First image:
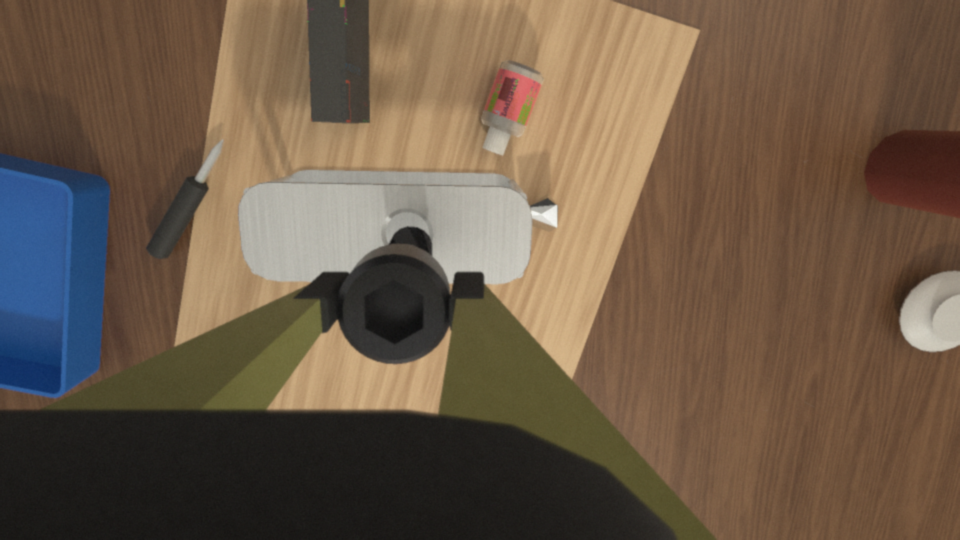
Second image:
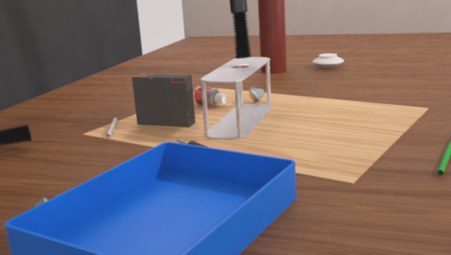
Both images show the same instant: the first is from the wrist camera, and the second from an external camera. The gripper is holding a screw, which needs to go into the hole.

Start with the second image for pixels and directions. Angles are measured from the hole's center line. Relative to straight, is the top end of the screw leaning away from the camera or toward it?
It leans 4 degrees away from the camera.

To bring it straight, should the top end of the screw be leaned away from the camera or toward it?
Lean it 4 degrees toward the camera.

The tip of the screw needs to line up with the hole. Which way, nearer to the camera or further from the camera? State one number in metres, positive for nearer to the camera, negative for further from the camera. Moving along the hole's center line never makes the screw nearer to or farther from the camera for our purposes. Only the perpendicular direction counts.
0.001

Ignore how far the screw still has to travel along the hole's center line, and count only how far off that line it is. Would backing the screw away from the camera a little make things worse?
Yes

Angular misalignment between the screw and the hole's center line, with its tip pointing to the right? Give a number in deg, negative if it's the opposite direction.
3

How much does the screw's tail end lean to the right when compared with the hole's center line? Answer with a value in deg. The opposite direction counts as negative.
-3
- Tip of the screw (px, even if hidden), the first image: (411, 246)
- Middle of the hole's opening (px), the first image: (407, 234)
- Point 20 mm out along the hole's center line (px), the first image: (402, 243)
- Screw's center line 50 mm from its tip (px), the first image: (405, 268)
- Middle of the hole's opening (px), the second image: (240, 66)
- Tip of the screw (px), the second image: (243, 57)
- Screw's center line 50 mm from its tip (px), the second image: (239, 13)
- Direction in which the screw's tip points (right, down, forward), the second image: [0.10, 0.97, 0.23]
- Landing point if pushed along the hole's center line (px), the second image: (243, 65)
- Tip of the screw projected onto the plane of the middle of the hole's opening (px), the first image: (413, 242)

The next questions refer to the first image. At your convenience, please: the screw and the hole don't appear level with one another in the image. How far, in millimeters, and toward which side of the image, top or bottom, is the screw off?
Toward the bottom, 4 mm

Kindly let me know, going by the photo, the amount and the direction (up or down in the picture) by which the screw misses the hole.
Down, 4 mm
